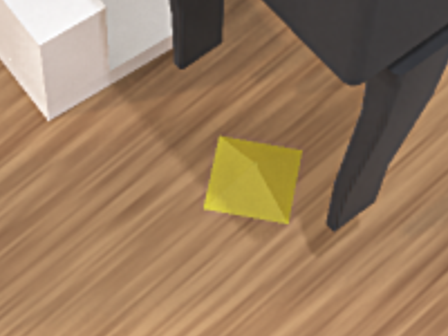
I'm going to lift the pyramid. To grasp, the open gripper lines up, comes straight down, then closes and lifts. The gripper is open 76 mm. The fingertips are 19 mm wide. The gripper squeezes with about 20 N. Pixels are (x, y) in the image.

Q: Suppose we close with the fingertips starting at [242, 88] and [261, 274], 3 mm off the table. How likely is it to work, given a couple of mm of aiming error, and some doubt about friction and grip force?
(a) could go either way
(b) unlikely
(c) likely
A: b
